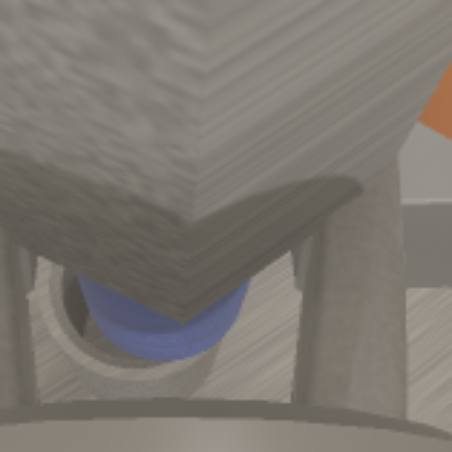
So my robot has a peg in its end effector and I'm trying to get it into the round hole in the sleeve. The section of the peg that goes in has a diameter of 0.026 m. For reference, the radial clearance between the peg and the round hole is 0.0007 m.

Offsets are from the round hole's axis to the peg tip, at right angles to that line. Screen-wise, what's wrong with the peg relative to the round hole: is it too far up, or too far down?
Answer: It's too far down on the screen.
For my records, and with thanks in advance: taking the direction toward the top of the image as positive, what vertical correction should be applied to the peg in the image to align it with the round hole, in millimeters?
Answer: +4.0 mm
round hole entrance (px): (135, 283)
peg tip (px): (164, 282)
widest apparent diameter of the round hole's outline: 152 px
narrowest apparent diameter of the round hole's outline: 145 px
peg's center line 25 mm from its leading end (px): (164, 234)
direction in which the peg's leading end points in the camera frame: [0.03, 0.42, 0.91]
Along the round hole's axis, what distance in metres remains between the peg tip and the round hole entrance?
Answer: Unclear when looking along the axis: about 0.0050 to 0.0220 m. A side view would help.
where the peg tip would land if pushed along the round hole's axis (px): (164, 304)
